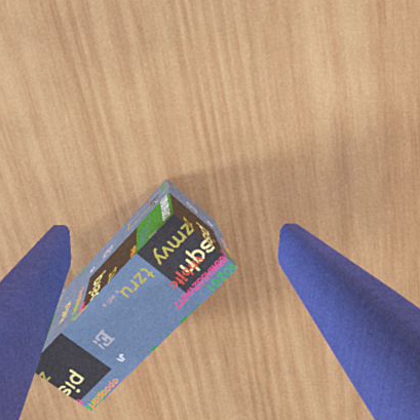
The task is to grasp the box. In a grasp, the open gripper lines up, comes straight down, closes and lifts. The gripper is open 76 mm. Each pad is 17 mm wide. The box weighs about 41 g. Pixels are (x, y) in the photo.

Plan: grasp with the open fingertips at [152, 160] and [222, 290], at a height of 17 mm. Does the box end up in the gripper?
Yes
